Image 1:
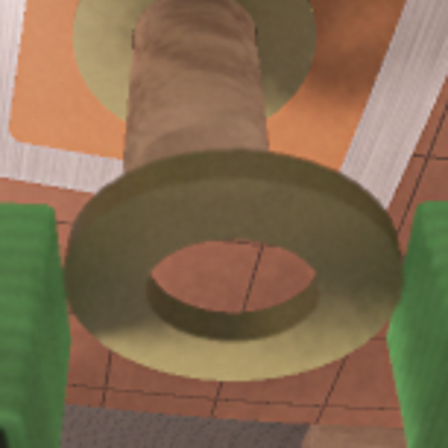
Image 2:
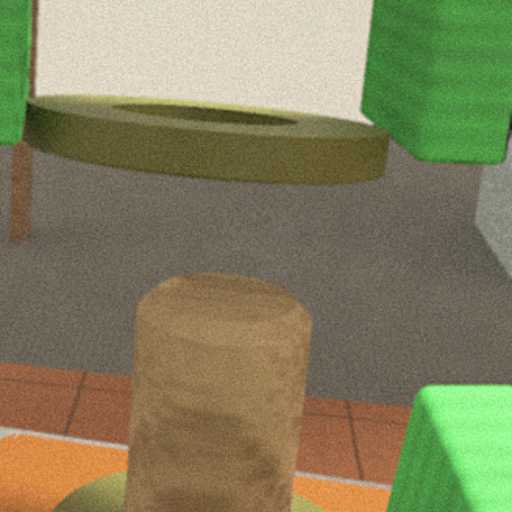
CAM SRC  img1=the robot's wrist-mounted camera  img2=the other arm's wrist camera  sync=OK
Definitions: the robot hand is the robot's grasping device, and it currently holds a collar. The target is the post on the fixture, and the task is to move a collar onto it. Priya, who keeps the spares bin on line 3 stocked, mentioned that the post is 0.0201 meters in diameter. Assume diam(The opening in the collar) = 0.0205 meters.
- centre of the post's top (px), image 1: x=196, y=173
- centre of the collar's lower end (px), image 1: x=233, y=263
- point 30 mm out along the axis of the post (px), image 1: x=199, y=347
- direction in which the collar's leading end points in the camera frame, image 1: [0.04, -0.64, 0.77]
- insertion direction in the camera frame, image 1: [0.00, -0.55, 0.84]
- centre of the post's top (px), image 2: x=225, y=296
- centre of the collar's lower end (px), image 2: x=199, y=155
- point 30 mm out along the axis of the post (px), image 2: x=248, y=38
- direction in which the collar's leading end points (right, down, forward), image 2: [-0.08, 0.98, 0.18]
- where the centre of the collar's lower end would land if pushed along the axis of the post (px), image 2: x=188, y=293
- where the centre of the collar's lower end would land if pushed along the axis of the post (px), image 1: x=228, y=175

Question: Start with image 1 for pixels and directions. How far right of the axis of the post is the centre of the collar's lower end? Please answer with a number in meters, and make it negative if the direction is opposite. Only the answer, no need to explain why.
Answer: 0.0042

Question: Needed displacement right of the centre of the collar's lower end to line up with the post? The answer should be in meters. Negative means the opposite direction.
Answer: -0.0042

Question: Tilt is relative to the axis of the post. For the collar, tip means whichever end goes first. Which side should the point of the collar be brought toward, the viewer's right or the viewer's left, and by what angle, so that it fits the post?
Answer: The viewer's left, 3°

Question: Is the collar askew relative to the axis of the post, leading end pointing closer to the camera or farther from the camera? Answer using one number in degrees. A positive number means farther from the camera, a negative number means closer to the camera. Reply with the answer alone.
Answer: -6

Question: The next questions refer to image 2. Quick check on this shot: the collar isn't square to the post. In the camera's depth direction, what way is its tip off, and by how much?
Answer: Toward the camera, 7°

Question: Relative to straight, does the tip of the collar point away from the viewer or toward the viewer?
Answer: toward
